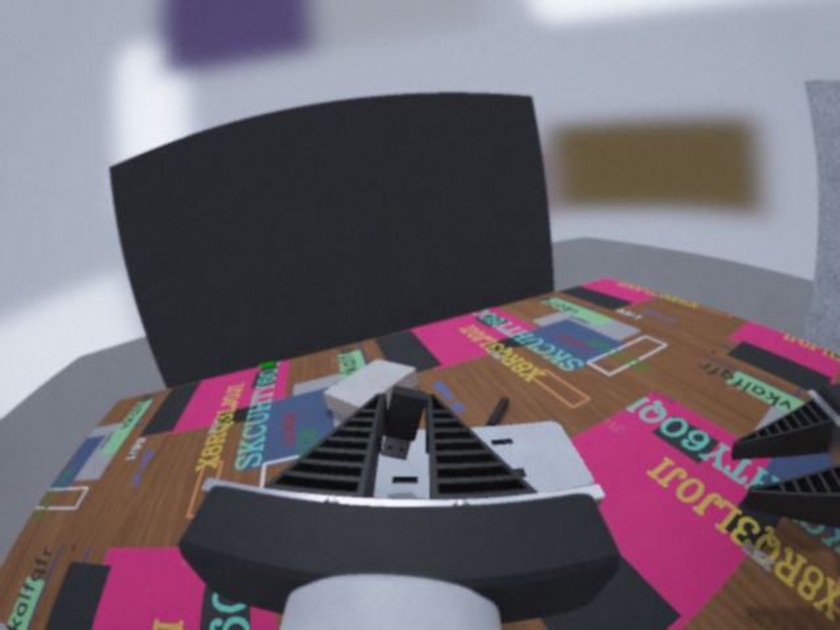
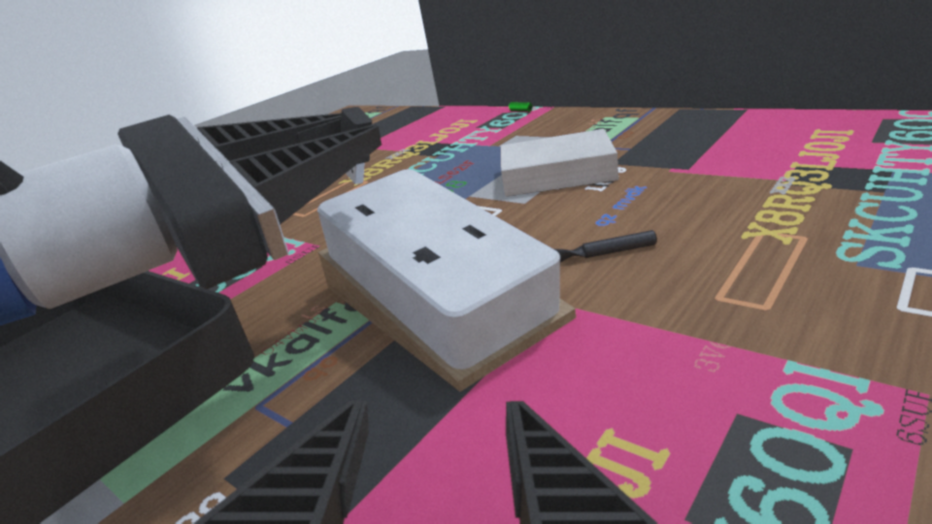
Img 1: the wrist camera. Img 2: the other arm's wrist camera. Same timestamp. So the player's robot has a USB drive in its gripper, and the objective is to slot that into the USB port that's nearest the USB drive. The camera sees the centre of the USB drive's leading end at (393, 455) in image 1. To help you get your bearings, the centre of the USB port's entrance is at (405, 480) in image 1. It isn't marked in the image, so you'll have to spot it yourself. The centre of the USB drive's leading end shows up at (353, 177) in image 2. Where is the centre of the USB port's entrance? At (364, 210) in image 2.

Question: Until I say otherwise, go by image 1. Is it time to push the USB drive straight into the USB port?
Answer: Not yet. Tilt the USB drive's rear end 14 degrees left and 8 degrees to the near side, pivoting on its tip. Move the USB drive 4.8 mm right. Then push it straight in.

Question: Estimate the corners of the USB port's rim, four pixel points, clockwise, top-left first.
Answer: (392, 476), (417, 476), (418, 483), (391, 483)

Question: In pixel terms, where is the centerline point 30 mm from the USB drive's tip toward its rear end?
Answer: (407, 399)

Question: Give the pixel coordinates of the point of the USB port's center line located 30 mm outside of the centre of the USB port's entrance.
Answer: (403, 433)

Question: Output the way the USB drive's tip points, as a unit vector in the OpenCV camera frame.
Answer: [-0.23, 0.96, 0.16]

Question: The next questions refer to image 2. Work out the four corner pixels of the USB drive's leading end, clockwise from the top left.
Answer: (343, 171), (351, 169), (363, 182), (355, 184)

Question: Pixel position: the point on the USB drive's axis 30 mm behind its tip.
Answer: (356, 122)

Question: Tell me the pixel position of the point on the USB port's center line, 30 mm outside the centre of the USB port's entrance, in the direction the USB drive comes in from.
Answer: (352, 154)

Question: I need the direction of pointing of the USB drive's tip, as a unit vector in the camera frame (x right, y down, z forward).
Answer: [-0.17, 0.74, 0.65]

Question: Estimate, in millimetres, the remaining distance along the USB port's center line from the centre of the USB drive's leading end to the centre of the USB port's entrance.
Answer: 16.6 mm

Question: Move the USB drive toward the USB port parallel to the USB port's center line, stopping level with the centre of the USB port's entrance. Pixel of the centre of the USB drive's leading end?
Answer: (359, 206)

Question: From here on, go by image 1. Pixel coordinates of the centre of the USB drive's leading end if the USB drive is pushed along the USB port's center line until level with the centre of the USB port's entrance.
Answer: (395, 480)
